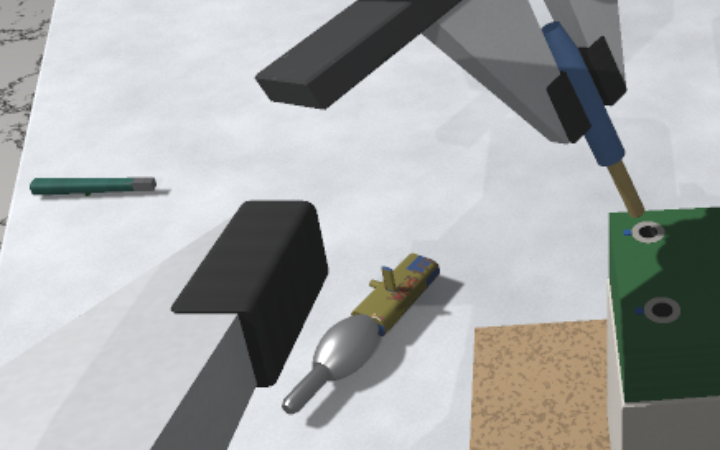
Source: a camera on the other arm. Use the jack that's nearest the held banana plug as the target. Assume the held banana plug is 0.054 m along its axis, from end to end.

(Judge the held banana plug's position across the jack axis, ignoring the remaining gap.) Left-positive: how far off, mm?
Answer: 2.5 mm
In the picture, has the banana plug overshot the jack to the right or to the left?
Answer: It has overshot to the left.
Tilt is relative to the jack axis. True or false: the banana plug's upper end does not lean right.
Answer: true
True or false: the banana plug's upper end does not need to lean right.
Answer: false
